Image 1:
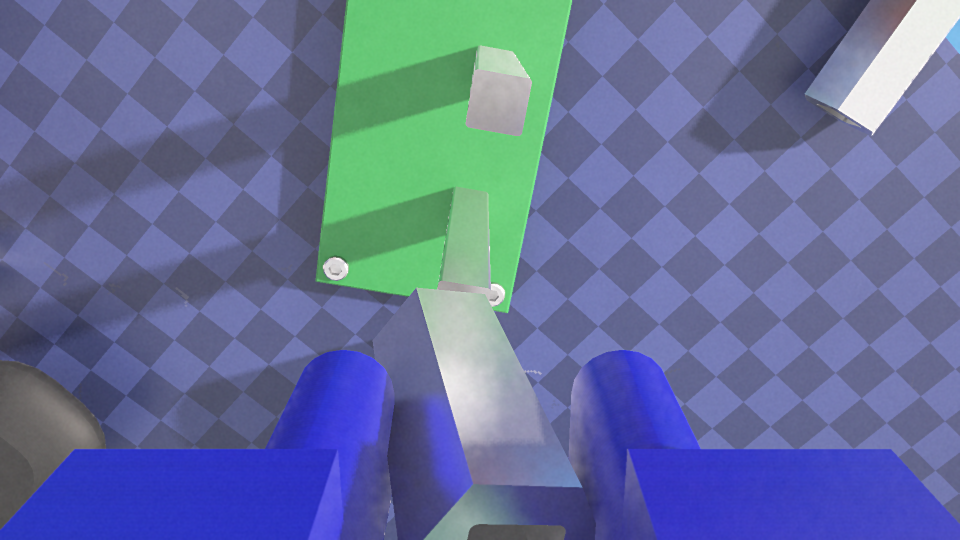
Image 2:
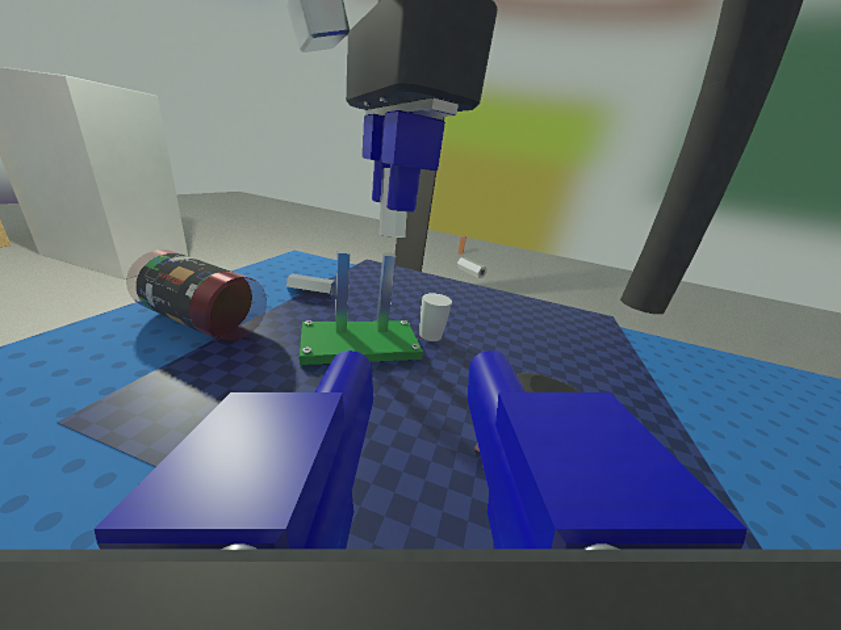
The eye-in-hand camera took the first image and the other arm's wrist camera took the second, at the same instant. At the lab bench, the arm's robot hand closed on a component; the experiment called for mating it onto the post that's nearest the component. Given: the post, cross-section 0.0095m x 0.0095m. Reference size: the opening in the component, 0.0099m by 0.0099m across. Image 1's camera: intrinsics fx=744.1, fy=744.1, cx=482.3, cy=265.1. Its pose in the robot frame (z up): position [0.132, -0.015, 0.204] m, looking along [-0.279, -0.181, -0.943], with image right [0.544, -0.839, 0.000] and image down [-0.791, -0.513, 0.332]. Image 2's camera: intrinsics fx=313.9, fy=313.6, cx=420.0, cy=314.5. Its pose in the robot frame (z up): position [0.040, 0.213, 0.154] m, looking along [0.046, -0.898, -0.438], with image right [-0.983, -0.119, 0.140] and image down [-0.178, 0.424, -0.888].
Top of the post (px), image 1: [460, 308]
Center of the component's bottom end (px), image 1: [441, 344]
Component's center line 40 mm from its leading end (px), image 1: [492, 507]
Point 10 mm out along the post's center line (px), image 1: [459, 332]
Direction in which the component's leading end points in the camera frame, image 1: [-0.19, -0.35, 0.92]
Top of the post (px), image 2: [389, 254]
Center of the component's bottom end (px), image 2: [392, 236]
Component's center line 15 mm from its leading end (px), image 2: [393, 217]
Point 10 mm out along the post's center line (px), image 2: [390, 242]
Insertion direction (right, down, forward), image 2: [-0.14, 0.89, 0.44]
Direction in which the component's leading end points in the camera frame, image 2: [-0.08, 0.96, 0.27]
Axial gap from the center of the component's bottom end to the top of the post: 15.6 mm
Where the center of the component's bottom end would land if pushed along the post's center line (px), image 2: [390, 255]
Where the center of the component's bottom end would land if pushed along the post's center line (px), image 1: [445, 307]
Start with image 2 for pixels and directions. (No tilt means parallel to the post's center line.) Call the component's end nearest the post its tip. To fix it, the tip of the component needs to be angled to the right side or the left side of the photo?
It needs to be angled to the left side.
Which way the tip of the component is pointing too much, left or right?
It points too much to the right.
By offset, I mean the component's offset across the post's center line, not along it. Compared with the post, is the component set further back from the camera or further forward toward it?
Further forward
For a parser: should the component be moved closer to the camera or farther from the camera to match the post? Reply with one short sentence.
It should be moved farther from the camera.
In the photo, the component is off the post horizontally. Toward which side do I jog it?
The left side
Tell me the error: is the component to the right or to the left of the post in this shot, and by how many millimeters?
To the right, 0.8 millimeters
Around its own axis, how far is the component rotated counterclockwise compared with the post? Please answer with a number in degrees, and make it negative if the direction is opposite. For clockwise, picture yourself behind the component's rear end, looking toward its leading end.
0
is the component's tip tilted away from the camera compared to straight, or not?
no
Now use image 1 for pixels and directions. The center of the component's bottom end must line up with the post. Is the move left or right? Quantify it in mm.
Right, 2.7 mm
